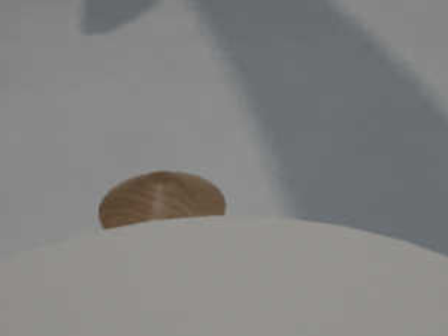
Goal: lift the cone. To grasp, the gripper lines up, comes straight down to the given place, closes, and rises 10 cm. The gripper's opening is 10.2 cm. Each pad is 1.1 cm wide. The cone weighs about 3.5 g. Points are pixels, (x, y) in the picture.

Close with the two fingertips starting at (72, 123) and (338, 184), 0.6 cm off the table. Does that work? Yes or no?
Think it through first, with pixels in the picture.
Way in: clear.
Between the pads: nothing. They close 0.6 cm short of it.
Answer: No
